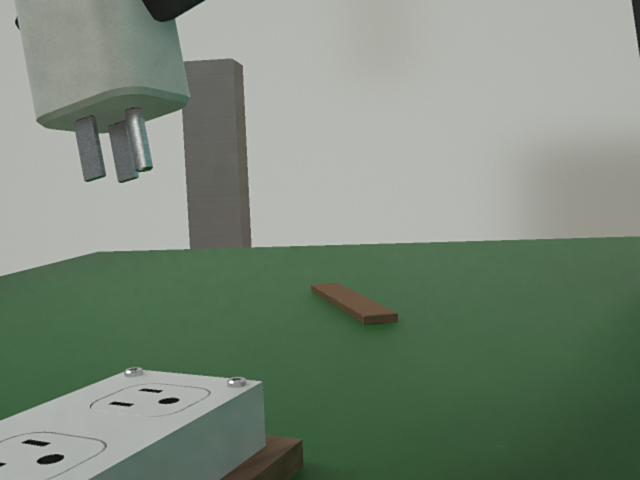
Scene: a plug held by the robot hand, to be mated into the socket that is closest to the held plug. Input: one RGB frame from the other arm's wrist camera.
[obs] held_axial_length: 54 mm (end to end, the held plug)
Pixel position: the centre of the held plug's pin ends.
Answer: (127, 175)
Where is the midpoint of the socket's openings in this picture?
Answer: (151, 398)
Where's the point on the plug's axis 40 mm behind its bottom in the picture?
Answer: (99, 28)
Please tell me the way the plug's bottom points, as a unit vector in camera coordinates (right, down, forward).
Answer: [0.19, 0.98, -0.04]
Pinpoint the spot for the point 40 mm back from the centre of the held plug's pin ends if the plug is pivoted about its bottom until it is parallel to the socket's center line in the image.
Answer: (117, 20)
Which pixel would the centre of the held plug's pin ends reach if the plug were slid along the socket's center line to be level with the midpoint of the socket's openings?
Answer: (141, 403)
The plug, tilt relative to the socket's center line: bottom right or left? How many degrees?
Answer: right, 7°
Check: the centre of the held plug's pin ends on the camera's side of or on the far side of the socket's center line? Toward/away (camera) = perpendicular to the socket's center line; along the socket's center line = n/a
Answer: camera's side
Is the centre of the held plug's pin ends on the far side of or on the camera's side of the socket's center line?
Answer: camera's side
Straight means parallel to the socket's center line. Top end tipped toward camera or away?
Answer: away
